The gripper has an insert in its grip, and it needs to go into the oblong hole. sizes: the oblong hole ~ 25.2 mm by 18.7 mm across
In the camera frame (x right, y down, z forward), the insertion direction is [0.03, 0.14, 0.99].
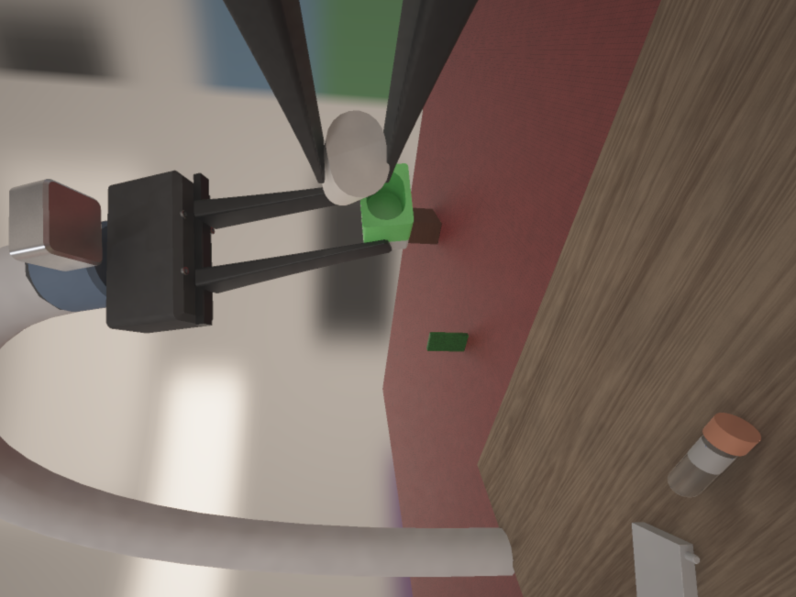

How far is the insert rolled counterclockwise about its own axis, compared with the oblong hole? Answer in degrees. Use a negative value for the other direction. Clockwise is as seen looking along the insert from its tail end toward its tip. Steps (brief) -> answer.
Across its tip, its midline runs from [335, 149] to [346, 204]
Matched to the oblong hole, that would run from [339, 149] to [342, 205]
So it's rolled about 8° counterclockwise
Answer: 8
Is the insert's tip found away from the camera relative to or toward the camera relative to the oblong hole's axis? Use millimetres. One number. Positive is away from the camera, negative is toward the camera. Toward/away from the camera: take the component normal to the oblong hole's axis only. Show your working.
Tip at [341, 177], oblong hole at [385, 195]
Gap along the axis ≈ 5.9 mm
Pushed straight in, it lands at [342, 184]
Its miss has a component of 13.4 px away from the camera
Scale that way ≈ 1.96 px/mm
Offset = 13.4 / 1.96 = 6.8 mm
Answer: 6.8
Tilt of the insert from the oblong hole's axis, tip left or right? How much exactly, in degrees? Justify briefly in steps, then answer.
Tip at [341, 177]
50 mm back along its center line: [352, 162]
If it were straight, that would be at [329, 102]
The difference has a component of 20.4 px right
At about 2.92 px/mm, that's 20.4 / 2.92 = 7.0 mm
Its tail end leans asin(7.0 / 50) = 8° that way, so its tip points left
Answer: 8° left
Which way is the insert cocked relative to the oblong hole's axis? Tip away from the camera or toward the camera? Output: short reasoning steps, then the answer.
Tip at [341, 177]
50 mm back along its center line: [352, 162]
If it were straight, that would be at [329, 102]
The difference has a component of 53.0 px toward the camera
At about 2.69 px/mm, that's 53.0 / 2.69 = 19.7 mm
Its tail end leans asin(19.7 / 50) = 23° that way, so its tip points away from the camera
Answer: Away
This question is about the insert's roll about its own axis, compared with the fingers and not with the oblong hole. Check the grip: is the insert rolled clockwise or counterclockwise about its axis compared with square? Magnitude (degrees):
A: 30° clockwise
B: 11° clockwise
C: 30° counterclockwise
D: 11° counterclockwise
D
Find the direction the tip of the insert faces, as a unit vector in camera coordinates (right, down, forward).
[-0.13, -0.26, 0.96]
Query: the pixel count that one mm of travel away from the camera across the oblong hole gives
2.0
